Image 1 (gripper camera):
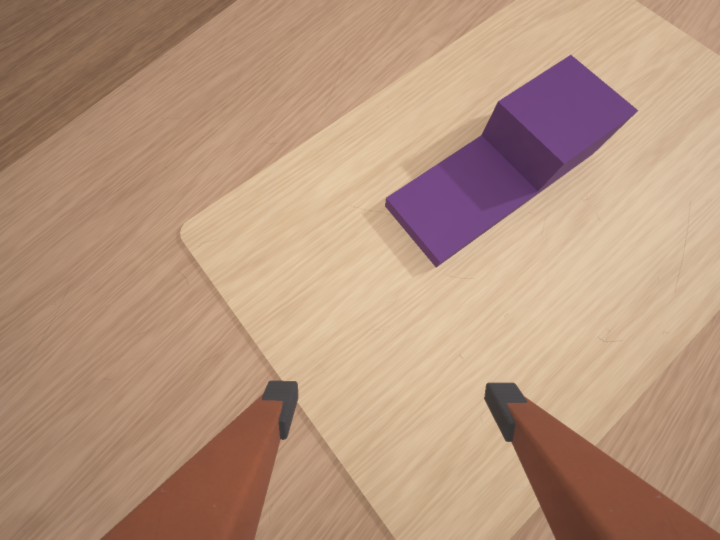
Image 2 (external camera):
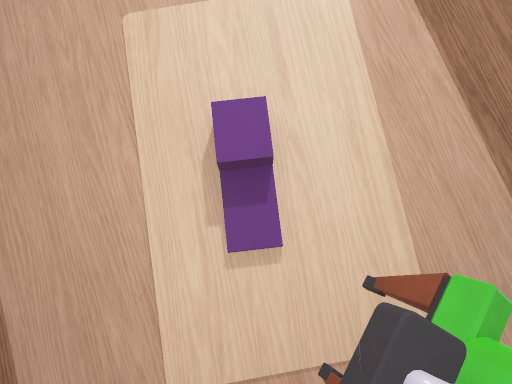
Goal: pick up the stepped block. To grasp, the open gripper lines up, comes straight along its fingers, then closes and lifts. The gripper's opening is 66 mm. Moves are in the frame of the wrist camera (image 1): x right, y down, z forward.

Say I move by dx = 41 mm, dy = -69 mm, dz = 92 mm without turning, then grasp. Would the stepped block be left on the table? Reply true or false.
true

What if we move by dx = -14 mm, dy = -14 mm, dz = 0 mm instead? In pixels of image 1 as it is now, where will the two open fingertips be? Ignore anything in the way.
[259, 350] and [444, 352]

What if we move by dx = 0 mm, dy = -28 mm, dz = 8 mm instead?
[302, 307] and [476, 308]

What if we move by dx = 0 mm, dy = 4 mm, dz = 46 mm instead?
[315, 364] and [449, 365]

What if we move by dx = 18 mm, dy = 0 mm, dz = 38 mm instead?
[351, 360] and [492, 361]

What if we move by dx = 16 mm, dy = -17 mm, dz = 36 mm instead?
[346, 325] and [489, 326]

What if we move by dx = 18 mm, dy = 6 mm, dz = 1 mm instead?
[349, 405] and [533, 407]

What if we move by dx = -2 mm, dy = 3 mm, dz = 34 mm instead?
[308, 370] and [452, 371]

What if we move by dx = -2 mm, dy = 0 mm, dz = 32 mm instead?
[306, 364] and [452, 365]
